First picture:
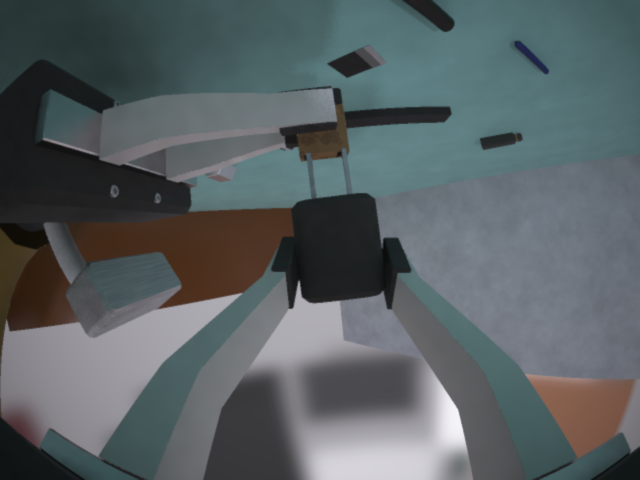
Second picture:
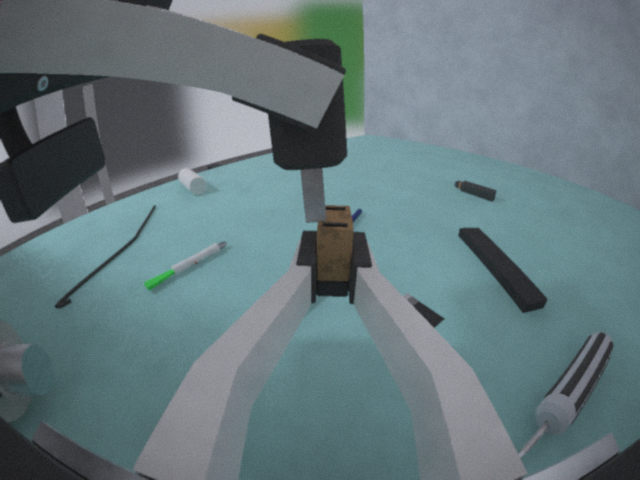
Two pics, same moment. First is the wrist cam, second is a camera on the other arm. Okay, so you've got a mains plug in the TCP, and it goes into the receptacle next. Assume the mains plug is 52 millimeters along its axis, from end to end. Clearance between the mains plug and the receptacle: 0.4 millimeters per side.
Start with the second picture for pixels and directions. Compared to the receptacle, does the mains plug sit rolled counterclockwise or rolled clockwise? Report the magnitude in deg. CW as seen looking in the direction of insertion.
3 degrees counterclockwise
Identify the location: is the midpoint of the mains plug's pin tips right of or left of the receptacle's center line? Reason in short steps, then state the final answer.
Leading end at [316, 213], receptacle at [335, 216]
Gap along the axis ≈ 0.5 mm
Pushed straight in, it lands at [316, 214]
Its miss has a component of 19.0 px left
Scale that way ≈ 3.08 px/mm
Offset = 19.0 / 3.08 = 6.2 mm
So: left
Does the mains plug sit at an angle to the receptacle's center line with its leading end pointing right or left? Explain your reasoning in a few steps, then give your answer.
Leading end at [316, 213]
20 mm back along its center line: [310, 153]
If it were straight, that would be at [316, 152]
The difference has a component of 5.8 px left
At about 3.34 px/mm, that's 5.8 / 3.34 = 1.7 mm
Its back end leans asin(1.7 / 20) = 5° that way, so its leading end points right
So: right
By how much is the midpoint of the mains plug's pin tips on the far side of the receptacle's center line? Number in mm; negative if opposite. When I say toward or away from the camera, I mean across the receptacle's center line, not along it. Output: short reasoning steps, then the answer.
The second picture: leading end at [316, 213], receptacle at [335, 216]
The first picture: leading end at [326, 152], receptacle at [324, 155]
Let g be the gap along the axis, d the offset away from the second picture's camera, and s the offset to the right in the second picture
s ≈ -6.2 mm
In the second picture it looks 0.6 mm out along the axis: 0.91 g + 0.41 d + 0.02 s = 0.6
In the first picture it looks 0.8 mm across the axis (right is positive): 1.0 d - 0.03 s = 0.8
Solving: g = 0.5 mm, d = 0.6 mm
So: 0.6
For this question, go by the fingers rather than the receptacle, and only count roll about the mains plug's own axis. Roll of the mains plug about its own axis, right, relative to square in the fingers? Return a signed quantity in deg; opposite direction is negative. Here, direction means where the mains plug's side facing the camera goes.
1
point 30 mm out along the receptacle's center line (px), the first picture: [333, 232]
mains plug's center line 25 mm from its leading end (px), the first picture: [335, 220]
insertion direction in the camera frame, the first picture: [-0.11, -0.99, -0.06]
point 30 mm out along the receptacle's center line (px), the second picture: [338, 122]
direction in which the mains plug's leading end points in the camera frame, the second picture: [0.07, 0.87, 0.49]
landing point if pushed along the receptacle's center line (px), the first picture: [326, 151]
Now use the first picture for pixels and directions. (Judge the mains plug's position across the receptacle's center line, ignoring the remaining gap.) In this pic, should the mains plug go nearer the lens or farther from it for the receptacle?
Farther
